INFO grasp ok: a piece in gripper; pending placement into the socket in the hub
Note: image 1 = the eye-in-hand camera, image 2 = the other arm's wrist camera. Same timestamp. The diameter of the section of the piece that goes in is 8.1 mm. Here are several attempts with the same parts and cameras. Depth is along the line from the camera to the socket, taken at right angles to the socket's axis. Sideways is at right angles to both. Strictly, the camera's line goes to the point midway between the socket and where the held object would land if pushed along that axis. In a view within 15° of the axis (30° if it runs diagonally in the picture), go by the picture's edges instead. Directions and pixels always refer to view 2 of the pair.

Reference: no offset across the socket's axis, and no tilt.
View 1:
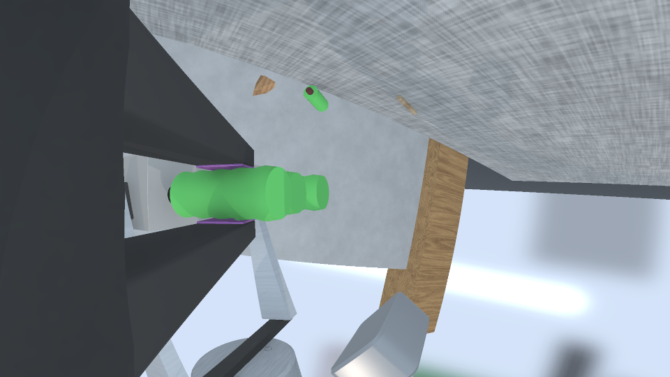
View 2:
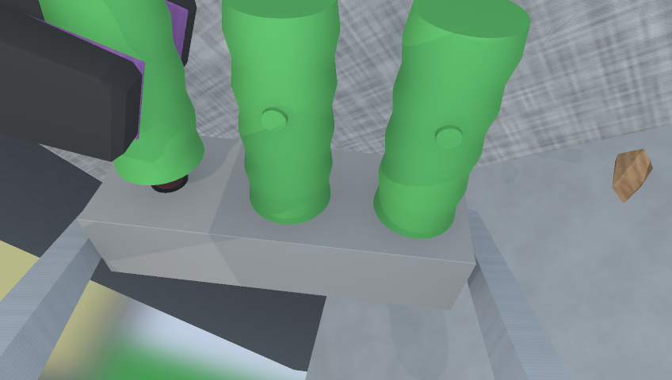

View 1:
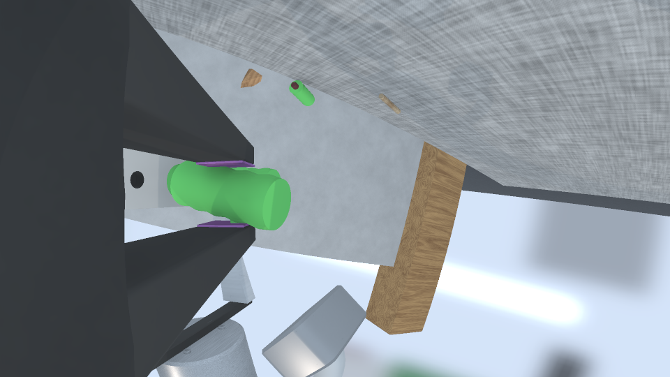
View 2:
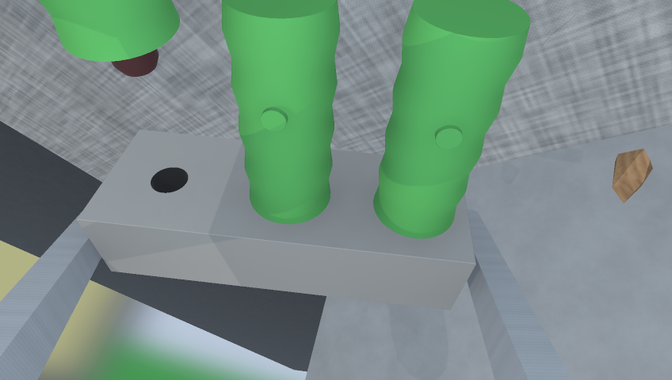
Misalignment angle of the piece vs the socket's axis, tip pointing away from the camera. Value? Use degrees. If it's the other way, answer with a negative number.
6
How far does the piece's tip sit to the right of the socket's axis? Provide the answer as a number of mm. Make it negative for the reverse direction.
2
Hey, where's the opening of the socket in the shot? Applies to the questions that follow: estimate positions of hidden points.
(169,179)
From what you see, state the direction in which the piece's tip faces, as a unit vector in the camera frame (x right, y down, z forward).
[-0.02, 0.59, 0.81]
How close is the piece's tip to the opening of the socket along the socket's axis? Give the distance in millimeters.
30 mm

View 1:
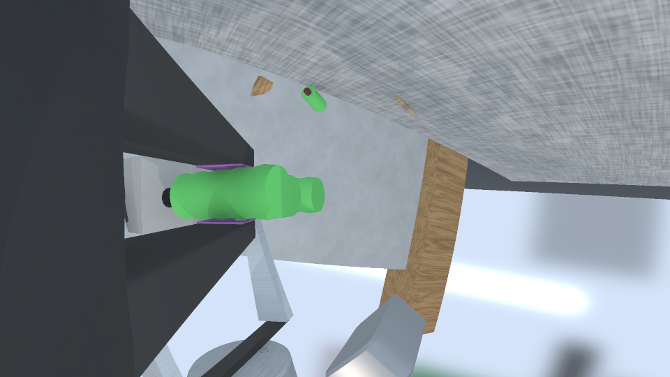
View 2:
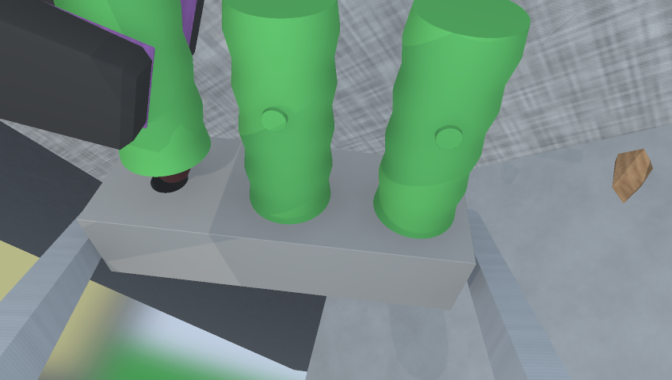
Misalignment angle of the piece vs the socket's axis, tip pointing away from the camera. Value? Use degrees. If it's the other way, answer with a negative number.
-1
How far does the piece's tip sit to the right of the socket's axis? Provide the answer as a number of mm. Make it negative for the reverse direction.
2
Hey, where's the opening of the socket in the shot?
(169,179)
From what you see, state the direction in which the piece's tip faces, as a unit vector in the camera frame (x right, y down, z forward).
[-0.05, 0.70, 0.71]
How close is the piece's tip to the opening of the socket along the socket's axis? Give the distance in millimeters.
2 mm
